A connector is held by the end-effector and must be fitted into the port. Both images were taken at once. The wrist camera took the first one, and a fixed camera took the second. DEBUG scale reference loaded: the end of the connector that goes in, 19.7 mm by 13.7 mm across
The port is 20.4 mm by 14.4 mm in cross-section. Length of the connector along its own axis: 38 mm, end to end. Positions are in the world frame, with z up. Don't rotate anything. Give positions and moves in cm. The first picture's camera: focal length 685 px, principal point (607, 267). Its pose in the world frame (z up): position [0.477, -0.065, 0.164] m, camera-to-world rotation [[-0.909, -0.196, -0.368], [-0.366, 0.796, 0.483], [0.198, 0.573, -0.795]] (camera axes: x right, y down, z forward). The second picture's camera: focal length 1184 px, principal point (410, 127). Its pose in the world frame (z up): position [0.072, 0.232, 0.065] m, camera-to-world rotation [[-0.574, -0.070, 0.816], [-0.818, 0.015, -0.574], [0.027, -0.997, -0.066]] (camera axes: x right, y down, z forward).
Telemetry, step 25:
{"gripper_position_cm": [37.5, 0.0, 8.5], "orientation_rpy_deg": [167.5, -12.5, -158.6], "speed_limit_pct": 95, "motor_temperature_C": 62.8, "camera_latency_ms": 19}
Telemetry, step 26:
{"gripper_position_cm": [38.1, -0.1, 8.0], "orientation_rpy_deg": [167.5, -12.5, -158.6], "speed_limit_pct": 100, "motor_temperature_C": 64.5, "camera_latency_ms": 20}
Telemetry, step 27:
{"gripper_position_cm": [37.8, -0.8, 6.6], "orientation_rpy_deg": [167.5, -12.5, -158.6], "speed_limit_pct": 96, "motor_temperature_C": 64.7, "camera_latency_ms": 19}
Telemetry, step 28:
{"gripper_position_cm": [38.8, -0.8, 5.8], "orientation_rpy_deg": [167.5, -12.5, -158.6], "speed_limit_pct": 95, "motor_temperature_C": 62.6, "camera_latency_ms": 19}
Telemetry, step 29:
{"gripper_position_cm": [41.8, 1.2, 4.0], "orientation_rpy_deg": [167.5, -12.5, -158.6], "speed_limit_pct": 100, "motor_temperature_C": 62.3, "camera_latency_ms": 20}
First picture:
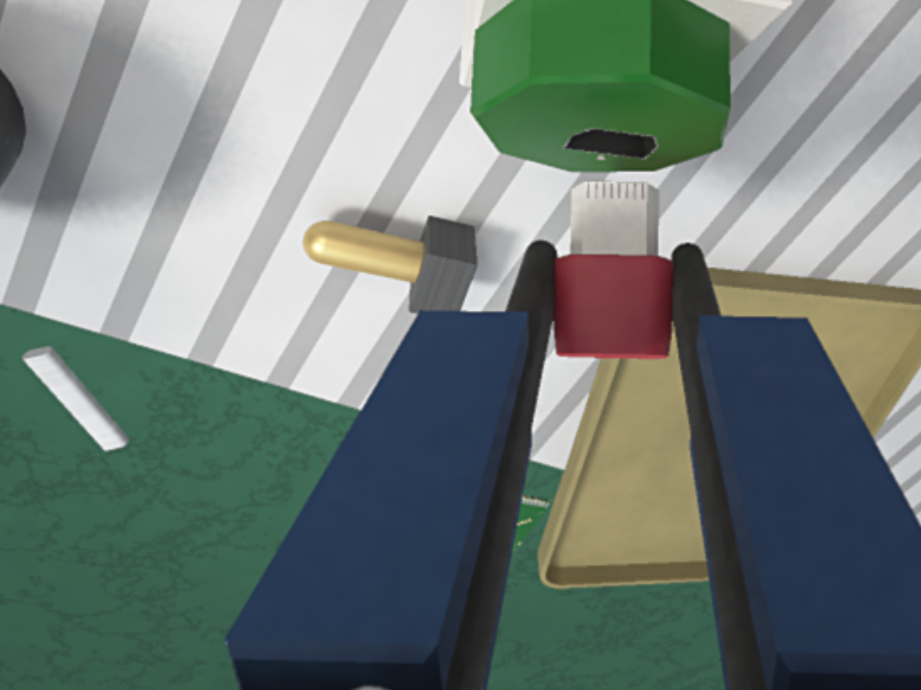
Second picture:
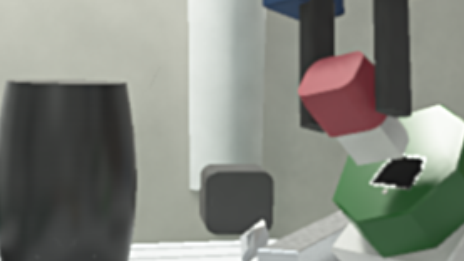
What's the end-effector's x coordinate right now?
41.8 cm
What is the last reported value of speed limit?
100%
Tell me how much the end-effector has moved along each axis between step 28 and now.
[3.0, 2.0, -1.8]
